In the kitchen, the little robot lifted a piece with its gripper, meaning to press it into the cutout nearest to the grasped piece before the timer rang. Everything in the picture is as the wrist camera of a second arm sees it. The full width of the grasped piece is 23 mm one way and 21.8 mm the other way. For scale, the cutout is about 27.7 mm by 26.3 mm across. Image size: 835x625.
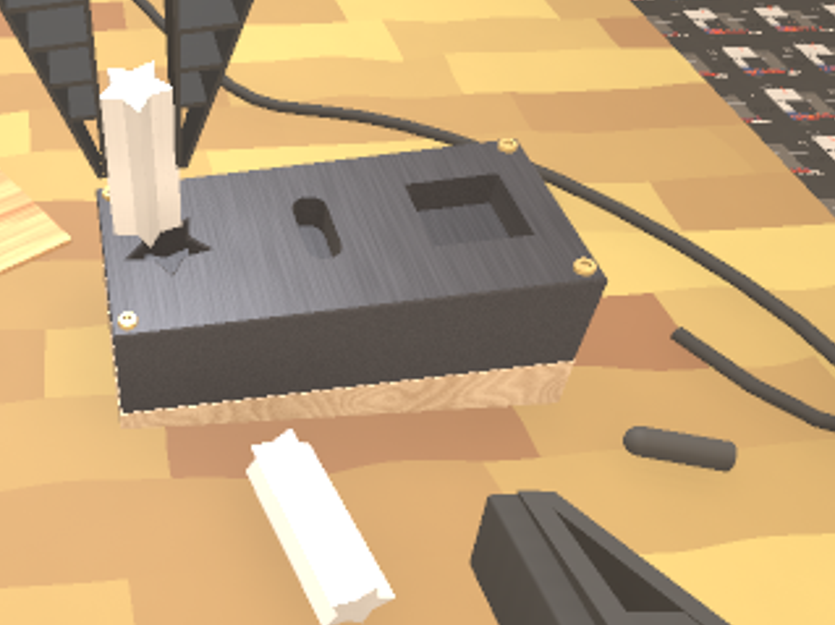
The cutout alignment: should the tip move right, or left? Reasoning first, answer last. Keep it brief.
Tip at (146, 222), cutout at (167, 244)
Gap along the axis ≈ 5.9 mm
Pushed straight in, it lands at (147, 235)
Its miss has a component of 18.7 px left
Scale that way ≈ 2.9 px/mm
Offset = 18.7 / 2.9 = 6.4 mm
Answer: right
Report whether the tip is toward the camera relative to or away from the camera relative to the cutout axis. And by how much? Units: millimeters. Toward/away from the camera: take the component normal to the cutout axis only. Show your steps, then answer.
Tip at (146, 222), cutout at (167, 244)
Gap along the axis ≈ 5.9 mm
Pushed straight in, it lands at (147, 235)
Its miss has a component of 10.9 px away from the camera
Scale that way ≈ 1.92 px/mm
Offset = 10.9 / 1.92 = 5.7 mm
Answer: 5.7 mm away
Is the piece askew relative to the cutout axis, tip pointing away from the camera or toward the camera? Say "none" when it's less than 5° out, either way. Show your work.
If it were straight, the piece would be seen about 50° from end-on
It's seen about 43° from end-on
Its back end leans 50 - 43 = 7° toward the camera, so its tip points away from the camera
Answer: away
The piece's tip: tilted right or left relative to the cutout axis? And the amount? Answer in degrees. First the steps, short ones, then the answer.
Tip at (146, 222)
50 mm back along its center line: (136, 107)
If it were straight, that would be at (137, 95)
The difference has a component of 1.9 px left
At about 3.32 px/mm, that's 1.9 / 3.32 = 0.6 mm
Its back end leans asin(0.6 / 50) = 1° that way, so its tip points right
Answer: 1° right
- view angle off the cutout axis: 48°
